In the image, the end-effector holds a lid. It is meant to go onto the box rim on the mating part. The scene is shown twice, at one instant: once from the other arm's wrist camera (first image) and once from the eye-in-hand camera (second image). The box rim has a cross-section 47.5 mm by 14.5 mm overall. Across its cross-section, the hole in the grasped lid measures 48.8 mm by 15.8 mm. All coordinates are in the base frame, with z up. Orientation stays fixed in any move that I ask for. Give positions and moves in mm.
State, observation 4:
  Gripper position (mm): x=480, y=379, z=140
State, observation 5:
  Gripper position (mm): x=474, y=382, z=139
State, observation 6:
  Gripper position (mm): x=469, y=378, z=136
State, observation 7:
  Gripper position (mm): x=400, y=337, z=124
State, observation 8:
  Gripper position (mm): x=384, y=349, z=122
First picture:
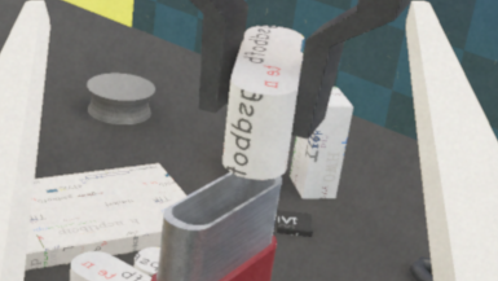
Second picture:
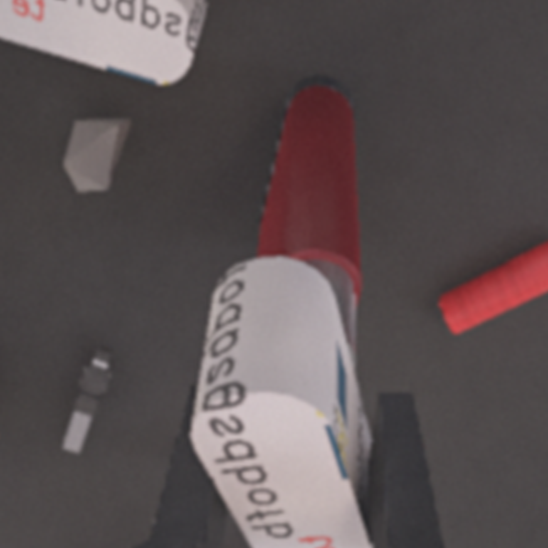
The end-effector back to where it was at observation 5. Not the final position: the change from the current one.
x=90, y=33, z=17
